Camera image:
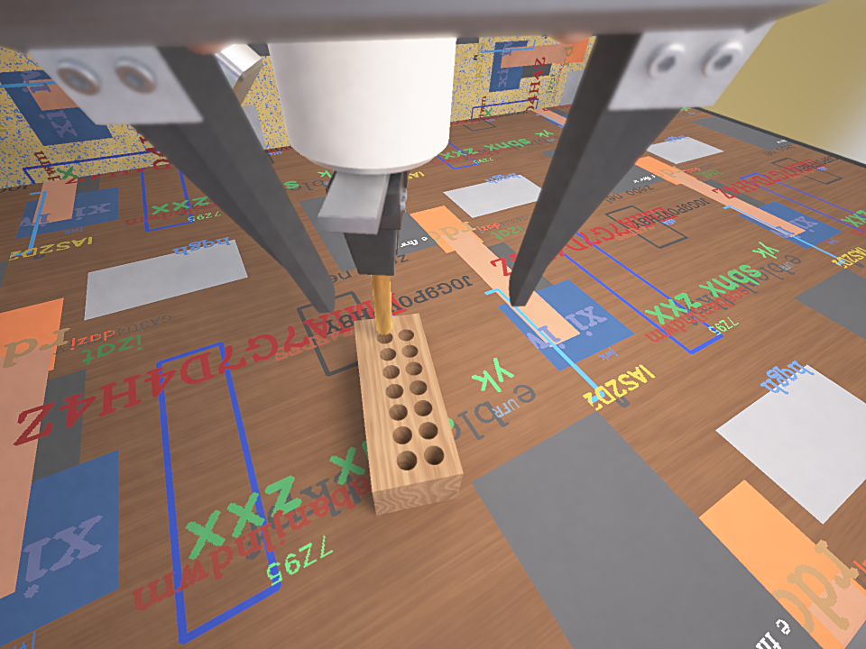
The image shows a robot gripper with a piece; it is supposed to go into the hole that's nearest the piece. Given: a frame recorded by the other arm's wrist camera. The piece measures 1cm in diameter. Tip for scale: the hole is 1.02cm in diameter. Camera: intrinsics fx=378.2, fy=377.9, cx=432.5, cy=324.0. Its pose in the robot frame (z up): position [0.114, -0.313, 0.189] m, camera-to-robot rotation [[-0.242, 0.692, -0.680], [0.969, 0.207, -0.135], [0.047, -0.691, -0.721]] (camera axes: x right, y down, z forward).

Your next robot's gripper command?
It's lined up and straight, so push it straight in.
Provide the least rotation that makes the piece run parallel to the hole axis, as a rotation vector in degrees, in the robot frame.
[0, 0, 0]
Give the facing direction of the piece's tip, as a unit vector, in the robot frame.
[0.00, 0.00, -1.00]
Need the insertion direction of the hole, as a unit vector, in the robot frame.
[0.00, 0.00, -1.00]
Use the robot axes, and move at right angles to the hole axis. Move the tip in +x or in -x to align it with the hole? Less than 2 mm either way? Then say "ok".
ok
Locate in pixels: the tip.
(384, 334)
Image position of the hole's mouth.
(384, 337)
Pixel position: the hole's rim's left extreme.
(376, 338)
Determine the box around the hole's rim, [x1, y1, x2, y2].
[376, 331, 393, 343]
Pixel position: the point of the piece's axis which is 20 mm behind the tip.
(383, 311)
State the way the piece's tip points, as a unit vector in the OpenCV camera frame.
[-0.05, 0.69, 0.72]
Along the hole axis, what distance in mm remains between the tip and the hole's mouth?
3.5 mm
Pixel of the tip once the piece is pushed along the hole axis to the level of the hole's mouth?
(384, 337)
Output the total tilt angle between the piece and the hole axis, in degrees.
0
